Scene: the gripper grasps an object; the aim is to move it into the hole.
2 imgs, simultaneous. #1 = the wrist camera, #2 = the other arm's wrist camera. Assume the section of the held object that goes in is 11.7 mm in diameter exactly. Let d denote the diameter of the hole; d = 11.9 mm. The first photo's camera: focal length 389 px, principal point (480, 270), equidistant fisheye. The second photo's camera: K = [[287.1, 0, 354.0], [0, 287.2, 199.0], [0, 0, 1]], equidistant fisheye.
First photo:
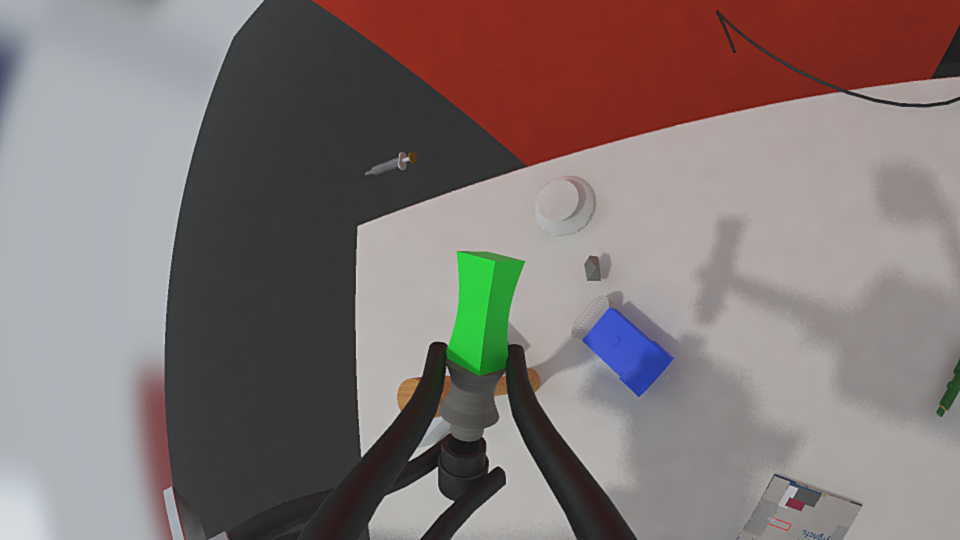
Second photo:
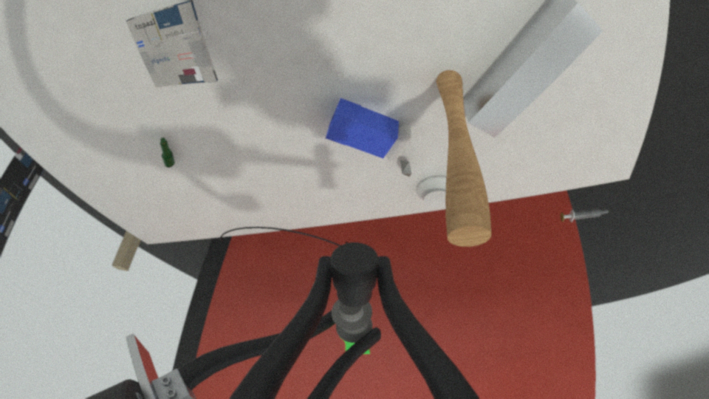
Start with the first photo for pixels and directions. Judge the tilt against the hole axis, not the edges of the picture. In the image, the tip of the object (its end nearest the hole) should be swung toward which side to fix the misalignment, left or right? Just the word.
right

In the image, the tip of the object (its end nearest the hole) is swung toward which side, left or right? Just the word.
left

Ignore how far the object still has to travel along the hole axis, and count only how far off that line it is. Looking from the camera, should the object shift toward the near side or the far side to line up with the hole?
Far side

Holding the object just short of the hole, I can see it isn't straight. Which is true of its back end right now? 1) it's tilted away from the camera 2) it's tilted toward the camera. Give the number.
1
